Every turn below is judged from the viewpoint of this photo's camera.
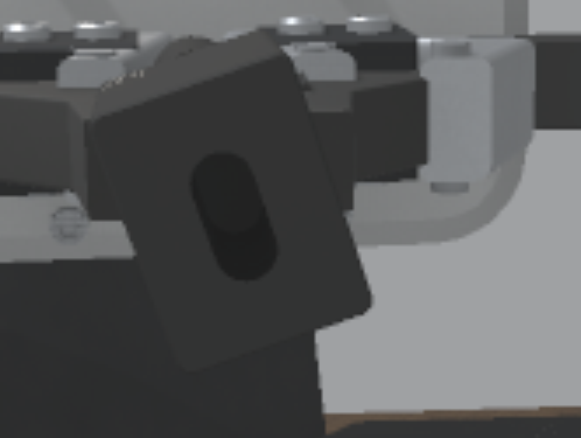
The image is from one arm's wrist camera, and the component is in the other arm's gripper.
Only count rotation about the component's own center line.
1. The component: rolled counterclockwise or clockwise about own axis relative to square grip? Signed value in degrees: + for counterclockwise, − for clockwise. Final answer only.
+18
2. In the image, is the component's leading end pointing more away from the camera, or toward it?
toward
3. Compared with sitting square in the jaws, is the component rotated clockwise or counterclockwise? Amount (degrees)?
18° counterclockwise
